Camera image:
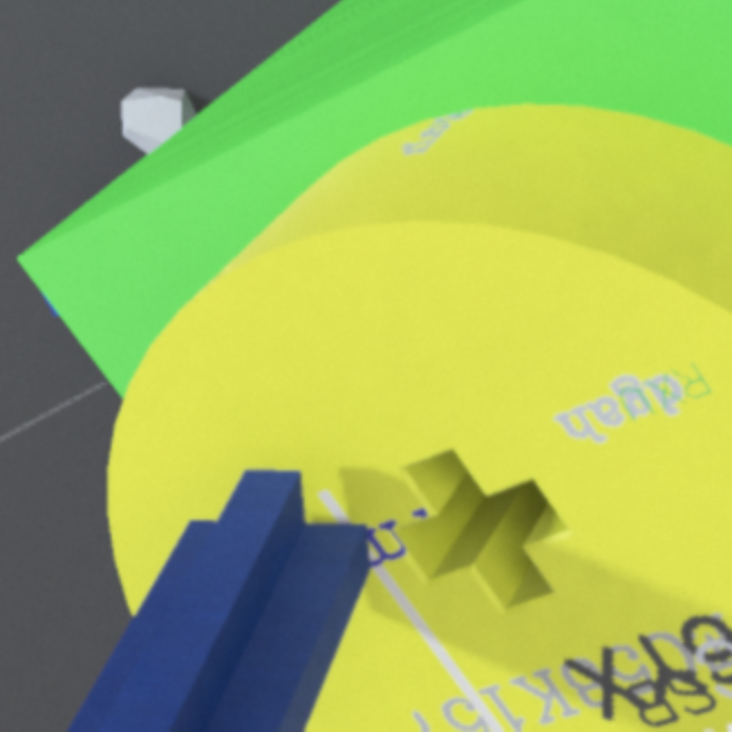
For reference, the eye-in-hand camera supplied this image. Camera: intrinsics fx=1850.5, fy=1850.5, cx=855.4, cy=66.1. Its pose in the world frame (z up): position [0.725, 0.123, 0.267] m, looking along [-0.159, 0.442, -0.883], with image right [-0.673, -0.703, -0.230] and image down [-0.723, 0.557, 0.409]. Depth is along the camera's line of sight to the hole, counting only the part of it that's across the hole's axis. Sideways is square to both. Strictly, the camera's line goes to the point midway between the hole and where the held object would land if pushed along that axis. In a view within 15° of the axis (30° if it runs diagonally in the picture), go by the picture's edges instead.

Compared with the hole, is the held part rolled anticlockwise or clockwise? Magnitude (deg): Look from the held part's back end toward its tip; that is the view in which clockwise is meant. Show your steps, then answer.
Across its tip, its midline runs from (198, 540) to (365, 544)
Matched to the hole, that would run from (215, 576) to (350, 506)
So it's rolled about 32° clockwise
Answer: Clockwise, 32 deg

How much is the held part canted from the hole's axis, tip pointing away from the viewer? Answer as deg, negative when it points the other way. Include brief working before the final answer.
If it were straight, the held part would be seen about 49° from end-on
It's seen about 39° from end-on
Its back end leans 49 - 39 = 10° toward the viewer, so its tip points away from the viewer
Answer: +10

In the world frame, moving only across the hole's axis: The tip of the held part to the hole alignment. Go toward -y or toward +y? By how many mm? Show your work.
Move to the right ≈ 15.0 mm, along [-0.98, -0.22, 0.00]
Move away from the viewer ≈ -10.2 mm, along [-0.22, 0.98, 0.00]
y: 15.0 × -0.22 + -10.2 × 0.98 = -13.3 mm
Answer: -y, 13.3 mm

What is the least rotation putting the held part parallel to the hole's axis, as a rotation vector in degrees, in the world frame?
[-12, 6, 0]

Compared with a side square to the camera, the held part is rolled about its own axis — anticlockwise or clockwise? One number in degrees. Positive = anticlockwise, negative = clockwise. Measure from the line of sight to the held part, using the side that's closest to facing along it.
+26

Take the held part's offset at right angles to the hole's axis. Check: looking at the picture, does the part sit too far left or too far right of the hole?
Too far left

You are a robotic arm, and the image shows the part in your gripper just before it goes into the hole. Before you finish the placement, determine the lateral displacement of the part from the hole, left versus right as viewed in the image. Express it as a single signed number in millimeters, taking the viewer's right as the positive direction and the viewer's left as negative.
-15.0 mm

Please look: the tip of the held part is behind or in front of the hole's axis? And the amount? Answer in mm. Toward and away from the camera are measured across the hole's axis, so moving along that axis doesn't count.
Behind, 10.2 mm

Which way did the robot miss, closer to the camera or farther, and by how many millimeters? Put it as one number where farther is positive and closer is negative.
+10.2 mm

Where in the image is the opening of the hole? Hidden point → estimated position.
(478, 533)

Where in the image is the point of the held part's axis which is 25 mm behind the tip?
(195, 718)

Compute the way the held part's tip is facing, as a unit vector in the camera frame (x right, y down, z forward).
[0.00, -0.36, 0.93]

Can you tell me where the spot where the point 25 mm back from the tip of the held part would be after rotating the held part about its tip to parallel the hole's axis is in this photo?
(134, 728)

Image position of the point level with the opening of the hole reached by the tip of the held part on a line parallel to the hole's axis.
(309, 507)
